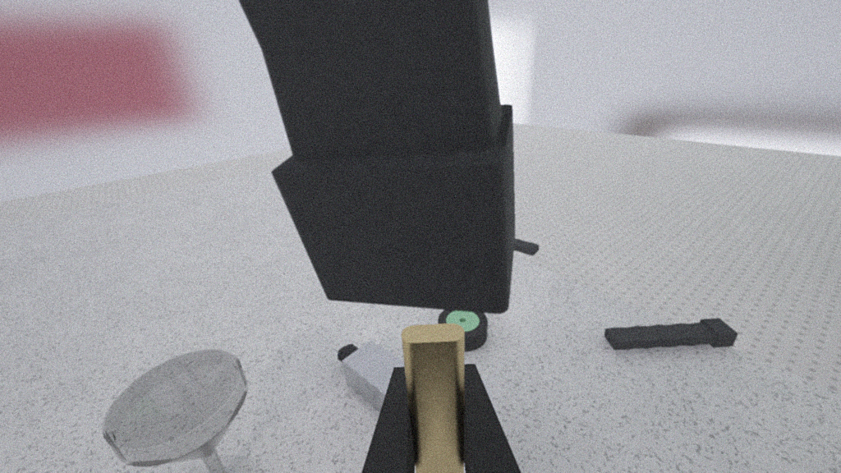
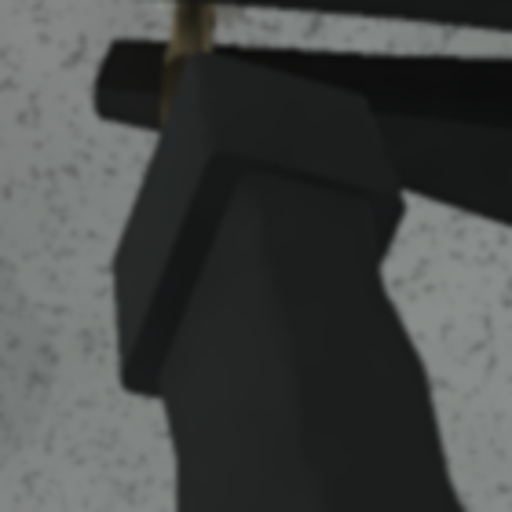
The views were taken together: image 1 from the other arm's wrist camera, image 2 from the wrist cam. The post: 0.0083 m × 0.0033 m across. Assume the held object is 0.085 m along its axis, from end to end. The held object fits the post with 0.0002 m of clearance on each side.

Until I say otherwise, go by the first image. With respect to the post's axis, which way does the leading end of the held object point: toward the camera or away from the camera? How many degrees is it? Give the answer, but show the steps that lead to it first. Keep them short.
If it were straight, the held object would be seen about 58° from end-on
It's seen about 51° from end-on
Its tail end leans 58 - 51 = 7° toward the camera, so its leading end points away from the camera
Answer: Away, 7 degrees
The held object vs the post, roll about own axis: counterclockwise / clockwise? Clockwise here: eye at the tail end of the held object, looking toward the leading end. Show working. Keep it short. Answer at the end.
Across its leading end, its midline runs from (350, 261) to (512, 267)
Matched to the post, that would run from (343, 276) to (510, 252)
So it's rolled about 16° clockwise
Answer: Clockwise
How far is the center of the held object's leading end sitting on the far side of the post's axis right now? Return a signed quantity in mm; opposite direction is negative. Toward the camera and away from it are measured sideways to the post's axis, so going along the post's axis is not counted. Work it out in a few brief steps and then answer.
The first image: leading end at (425, 264), post at (432, 332)
The second image: leading end at (237, 182), post at (183, 106)
Let g be the gap along the axis, d the offset away from the first image's camera, and s the offset to the right in the first image
s ≈ -0.4 mm
In the first image it looks 6.9 mm out along the axis: 0.74 g + 0.68 d = 6.9
In the second image it looks 4.2 mm across the axis (right is positive): -1.0 d - 0.08 s = 4.2
Solving: g = 13.2 mm, d = -4.2 mm
Answer: -4.2
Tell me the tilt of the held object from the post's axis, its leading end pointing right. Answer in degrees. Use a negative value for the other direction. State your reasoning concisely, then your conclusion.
Leading end at (425, 264)
20 mm back along its center line: (381, 49)
If it were straight, that would be at (413, 44)
The difference has a component of 30.7 px left
At about 13.43 px/mm, that's 30.7 / 13.43 = 2.3 mm
Its tail end leans asin(2.3 / 20) = 7° that way, so its leading end points right
Answer: 7
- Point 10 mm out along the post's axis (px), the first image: (429, 268)
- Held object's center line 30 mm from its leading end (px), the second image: (300, 478)
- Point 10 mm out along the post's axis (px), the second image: (177, 156)
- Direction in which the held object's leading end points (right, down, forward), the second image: [-0.16, -0.45, 0.88]
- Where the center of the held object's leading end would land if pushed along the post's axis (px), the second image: (239, 114)
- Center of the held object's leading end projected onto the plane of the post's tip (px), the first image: (430, 357)
